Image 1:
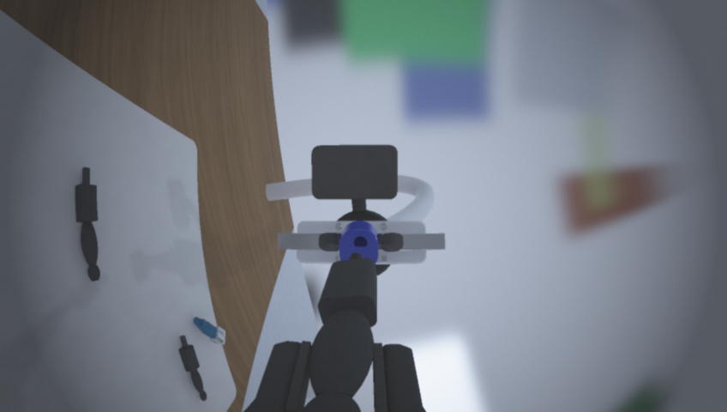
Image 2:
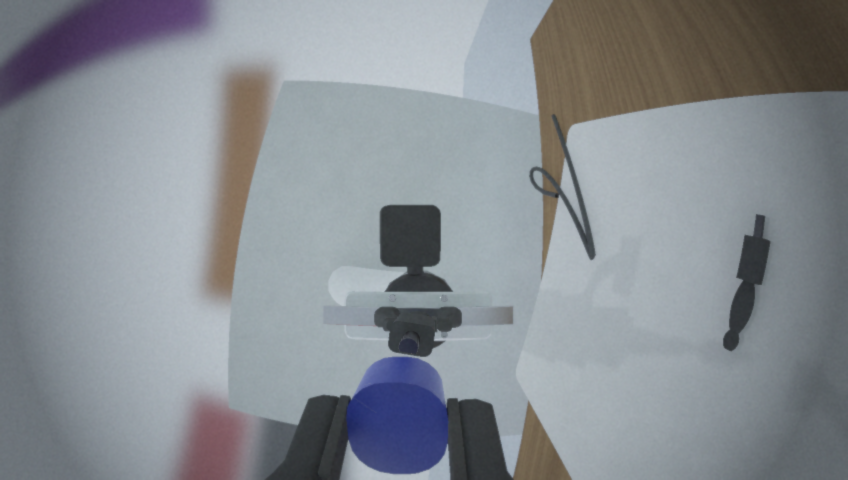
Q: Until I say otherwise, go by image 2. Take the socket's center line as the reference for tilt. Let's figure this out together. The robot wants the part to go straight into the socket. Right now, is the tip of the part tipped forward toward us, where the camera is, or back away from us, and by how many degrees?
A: Forward toward us, 3 degrees.

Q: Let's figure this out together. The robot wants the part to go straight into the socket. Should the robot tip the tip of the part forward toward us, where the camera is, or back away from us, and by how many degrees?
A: Back away from us, 3 degrees.

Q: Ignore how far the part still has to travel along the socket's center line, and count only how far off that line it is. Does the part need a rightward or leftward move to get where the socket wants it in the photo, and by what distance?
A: Leftward, 1 mm

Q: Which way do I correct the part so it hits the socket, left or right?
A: left

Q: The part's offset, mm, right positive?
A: 1 mm

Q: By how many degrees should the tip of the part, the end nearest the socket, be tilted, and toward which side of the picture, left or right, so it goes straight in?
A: 3° to the right

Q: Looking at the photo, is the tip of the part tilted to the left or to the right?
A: To the left.

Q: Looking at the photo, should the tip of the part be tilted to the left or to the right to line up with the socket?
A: To the right.

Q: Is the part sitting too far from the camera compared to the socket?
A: No

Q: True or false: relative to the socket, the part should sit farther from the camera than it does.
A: True

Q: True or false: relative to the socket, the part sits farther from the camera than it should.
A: False
